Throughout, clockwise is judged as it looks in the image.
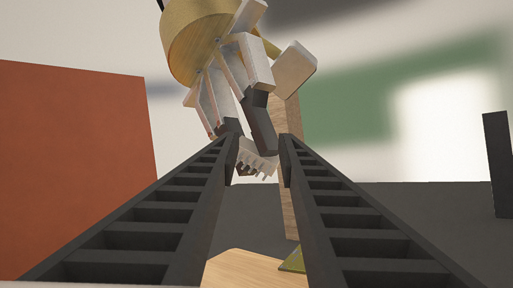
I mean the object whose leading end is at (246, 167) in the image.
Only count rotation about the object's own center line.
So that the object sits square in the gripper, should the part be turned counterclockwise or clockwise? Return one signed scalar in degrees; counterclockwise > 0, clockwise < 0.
-21
